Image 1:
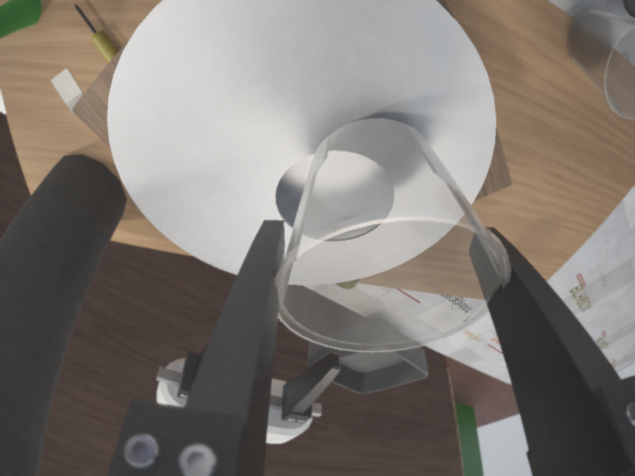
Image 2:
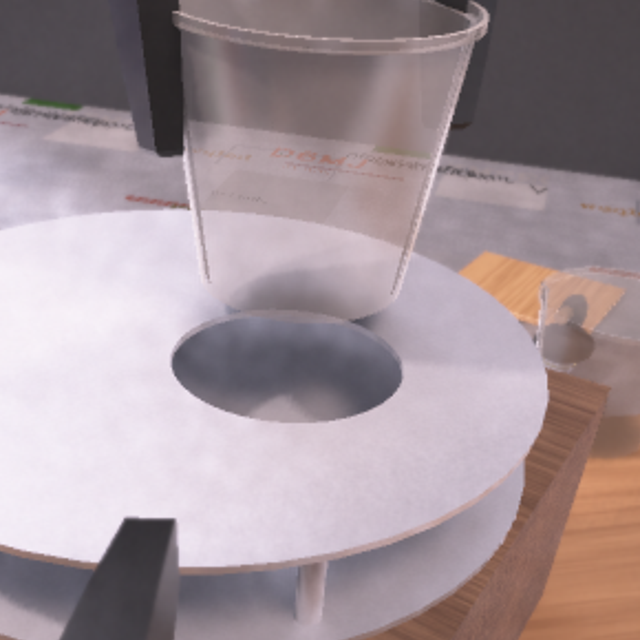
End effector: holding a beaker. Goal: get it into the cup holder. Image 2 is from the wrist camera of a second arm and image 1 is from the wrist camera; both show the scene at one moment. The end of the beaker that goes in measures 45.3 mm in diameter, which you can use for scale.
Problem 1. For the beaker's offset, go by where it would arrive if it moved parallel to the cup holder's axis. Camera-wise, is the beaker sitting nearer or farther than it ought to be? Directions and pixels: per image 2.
farther
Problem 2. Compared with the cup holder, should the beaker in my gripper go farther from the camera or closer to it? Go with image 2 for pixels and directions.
It should go closer to the camera.
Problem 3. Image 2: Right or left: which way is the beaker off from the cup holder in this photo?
It's off to the right.
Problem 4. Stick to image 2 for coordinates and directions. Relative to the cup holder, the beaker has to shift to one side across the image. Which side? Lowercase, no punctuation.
left
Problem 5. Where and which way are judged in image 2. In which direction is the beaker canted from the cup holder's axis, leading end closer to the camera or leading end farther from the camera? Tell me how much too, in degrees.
1° farther
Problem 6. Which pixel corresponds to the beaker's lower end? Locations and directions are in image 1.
(373, 173)
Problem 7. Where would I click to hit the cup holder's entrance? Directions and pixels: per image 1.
(334, 201)
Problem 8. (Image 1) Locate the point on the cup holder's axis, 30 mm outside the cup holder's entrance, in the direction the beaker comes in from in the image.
(337, 257)
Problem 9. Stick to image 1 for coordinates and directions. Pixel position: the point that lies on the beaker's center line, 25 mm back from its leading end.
(382, 223)
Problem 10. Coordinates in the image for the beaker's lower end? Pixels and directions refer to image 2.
(300, 276)
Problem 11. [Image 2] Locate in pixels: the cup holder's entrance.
(287, 360)
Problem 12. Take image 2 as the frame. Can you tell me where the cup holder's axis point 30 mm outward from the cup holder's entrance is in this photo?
(296, 217)
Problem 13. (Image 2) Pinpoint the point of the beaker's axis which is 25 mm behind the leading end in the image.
(309, 160)
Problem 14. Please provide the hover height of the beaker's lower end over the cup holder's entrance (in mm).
8.3
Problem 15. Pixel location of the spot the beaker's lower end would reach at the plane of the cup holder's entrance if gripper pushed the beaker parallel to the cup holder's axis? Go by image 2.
(298, 311)
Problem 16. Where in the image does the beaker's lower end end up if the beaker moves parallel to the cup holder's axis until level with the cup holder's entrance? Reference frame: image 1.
(371, 160)
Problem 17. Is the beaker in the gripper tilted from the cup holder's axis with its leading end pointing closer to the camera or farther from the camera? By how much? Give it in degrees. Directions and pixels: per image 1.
1° closer
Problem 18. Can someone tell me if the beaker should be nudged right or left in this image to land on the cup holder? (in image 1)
It should be nudged left.
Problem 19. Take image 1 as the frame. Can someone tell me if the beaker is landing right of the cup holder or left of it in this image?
It's landing right of it.
